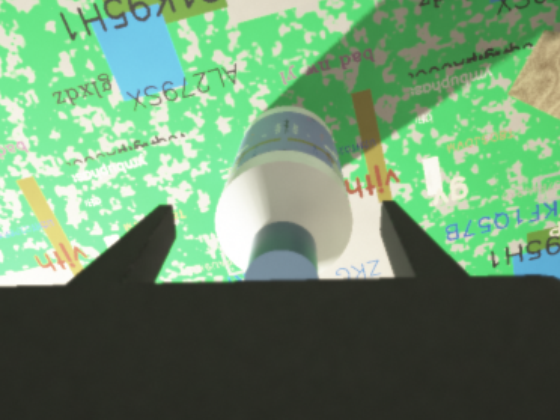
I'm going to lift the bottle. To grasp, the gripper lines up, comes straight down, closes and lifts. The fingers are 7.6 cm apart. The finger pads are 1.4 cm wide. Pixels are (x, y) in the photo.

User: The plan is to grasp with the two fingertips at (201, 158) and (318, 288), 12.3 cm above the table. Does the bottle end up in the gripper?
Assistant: Yes.
